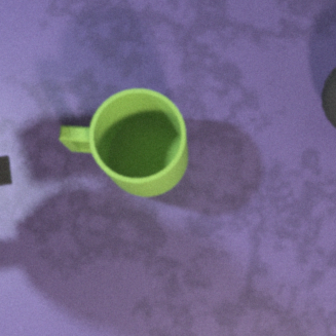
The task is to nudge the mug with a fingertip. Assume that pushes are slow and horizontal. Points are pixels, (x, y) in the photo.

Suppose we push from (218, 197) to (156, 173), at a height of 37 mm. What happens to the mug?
It slides, and turns clockwise by about 25° (seen from above).
